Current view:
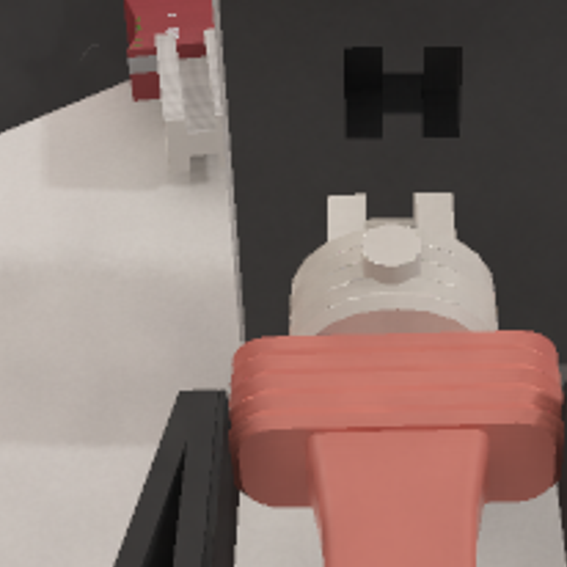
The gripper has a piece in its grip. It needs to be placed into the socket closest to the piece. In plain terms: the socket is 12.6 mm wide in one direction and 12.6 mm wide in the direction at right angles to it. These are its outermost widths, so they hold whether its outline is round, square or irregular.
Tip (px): [391, 236]
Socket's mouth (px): [403, 93]
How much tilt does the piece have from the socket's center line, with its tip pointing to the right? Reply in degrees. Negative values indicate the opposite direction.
0
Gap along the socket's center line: 20 mm
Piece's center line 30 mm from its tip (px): [397, 487]
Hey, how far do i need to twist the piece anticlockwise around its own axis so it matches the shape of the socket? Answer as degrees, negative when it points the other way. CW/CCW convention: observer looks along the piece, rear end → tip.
-1
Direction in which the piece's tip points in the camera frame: [-0.01, -0.60, 0.80]
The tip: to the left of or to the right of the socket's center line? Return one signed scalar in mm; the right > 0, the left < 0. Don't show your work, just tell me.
-2
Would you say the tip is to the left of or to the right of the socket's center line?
Left
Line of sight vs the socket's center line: 39°
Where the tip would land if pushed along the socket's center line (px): [387, 109]
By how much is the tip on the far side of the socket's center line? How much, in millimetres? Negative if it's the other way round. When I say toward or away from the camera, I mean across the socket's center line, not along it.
2
